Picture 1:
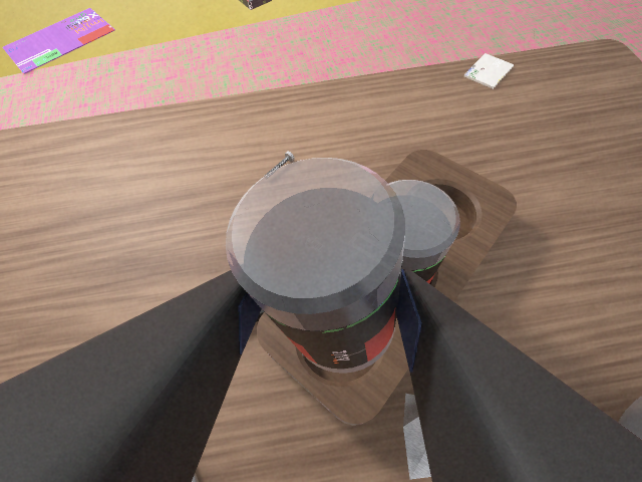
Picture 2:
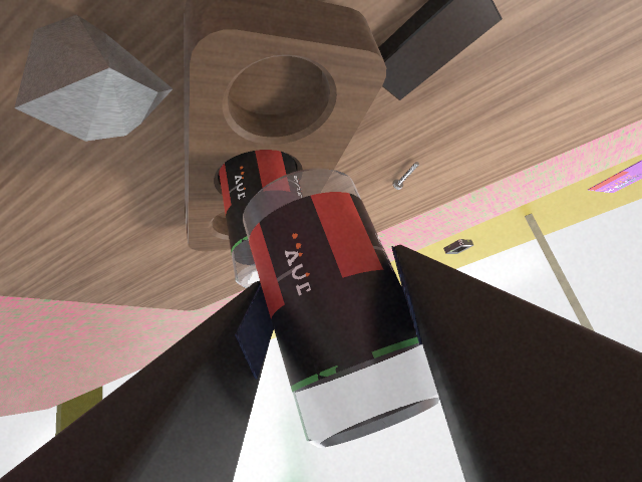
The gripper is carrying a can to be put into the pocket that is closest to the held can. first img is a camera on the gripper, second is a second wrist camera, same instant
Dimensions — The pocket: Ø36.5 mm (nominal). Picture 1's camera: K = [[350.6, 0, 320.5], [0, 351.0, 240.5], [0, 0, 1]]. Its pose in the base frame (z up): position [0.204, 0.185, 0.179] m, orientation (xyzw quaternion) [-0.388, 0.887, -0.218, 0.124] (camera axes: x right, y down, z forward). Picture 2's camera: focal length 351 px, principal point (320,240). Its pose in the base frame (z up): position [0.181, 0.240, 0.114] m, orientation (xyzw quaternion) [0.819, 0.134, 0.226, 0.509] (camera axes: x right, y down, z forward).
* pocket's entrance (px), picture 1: (340,337)
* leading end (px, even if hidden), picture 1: (343,320)
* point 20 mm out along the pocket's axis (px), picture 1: (339,325)
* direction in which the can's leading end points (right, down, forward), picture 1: [0.15, 0.49, 0.86]
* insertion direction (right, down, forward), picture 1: [0.05, 0.48, 0.87]
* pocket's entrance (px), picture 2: (281,106)
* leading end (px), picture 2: (298,201)
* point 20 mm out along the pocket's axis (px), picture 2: (292,151)
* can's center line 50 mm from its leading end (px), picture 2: (360,369)
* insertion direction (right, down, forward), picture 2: [-0.23, -0.90, 0.38]
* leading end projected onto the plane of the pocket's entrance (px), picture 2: (273,100)
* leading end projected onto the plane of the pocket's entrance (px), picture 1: (342,346)
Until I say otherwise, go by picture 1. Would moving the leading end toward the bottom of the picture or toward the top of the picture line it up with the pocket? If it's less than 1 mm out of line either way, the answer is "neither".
up
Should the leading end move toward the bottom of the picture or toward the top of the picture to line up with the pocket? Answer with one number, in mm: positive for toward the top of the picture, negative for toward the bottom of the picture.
3.9
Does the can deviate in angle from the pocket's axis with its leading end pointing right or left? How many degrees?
right, 6°
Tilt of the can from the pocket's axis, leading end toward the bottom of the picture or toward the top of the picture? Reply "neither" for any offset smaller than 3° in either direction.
neither
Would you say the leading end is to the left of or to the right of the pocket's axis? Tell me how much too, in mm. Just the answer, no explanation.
right, 1.1 mm
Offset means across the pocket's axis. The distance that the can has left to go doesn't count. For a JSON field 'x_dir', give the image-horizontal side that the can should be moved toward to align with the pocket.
left
